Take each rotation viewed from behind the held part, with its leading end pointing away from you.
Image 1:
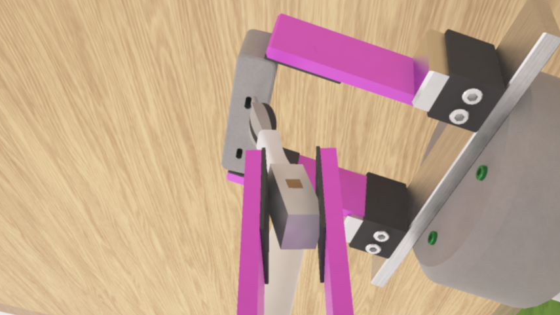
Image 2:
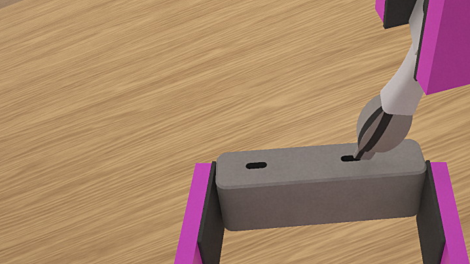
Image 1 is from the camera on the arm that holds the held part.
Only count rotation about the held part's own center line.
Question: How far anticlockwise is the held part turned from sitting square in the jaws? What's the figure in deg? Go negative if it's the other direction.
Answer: -12

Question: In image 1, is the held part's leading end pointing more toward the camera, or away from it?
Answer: away

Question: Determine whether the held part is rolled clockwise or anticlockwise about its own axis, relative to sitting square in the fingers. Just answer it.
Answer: clockwise
